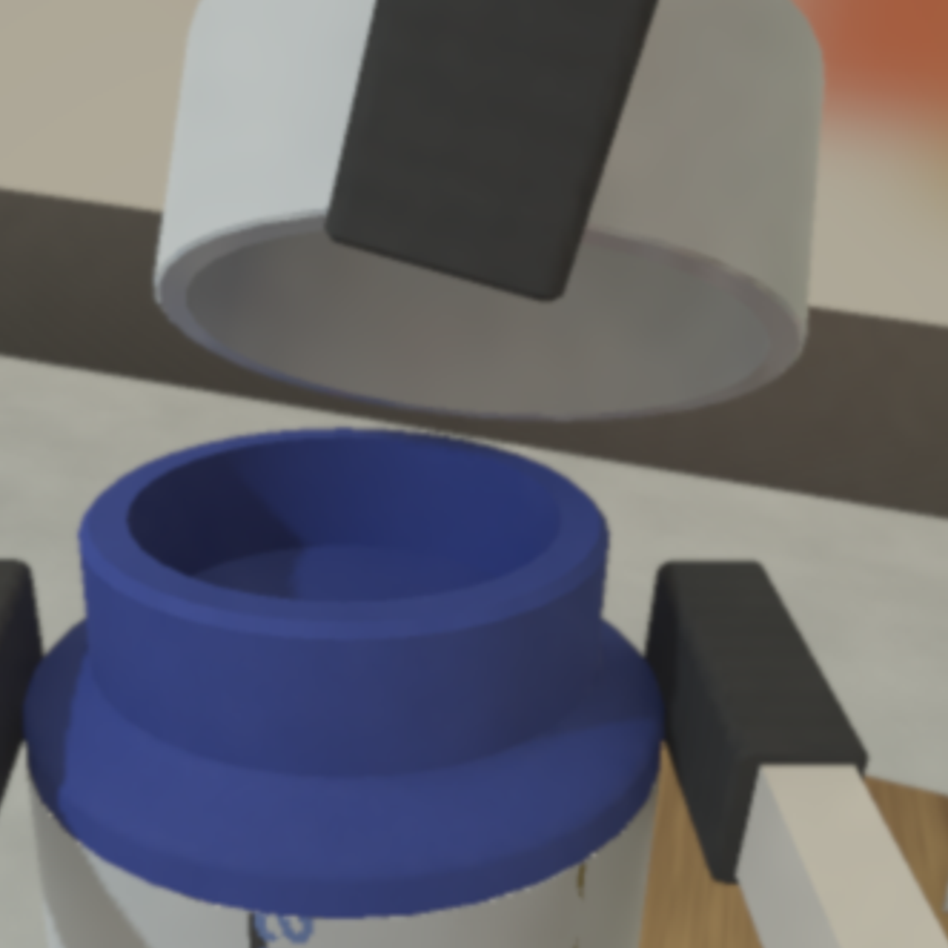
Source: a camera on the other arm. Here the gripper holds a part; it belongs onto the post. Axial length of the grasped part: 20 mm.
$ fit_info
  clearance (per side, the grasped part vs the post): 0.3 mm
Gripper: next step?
Tilt the part's rear end 5 degrees left and 32 degrees closer to the camera, pivoting on its leading end. Shift the part 10.0 mm left. Then push it straight on.
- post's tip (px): (344, 506)
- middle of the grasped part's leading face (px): (469, 340)
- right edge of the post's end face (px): (597, 511)
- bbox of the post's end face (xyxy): [88, 427, 599, 620]
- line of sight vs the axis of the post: 68 degrees
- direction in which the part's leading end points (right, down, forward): [-0.11, 0.99, -0.12]
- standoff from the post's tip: 14.6 mm
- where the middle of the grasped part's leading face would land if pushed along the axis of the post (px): (462, 511)
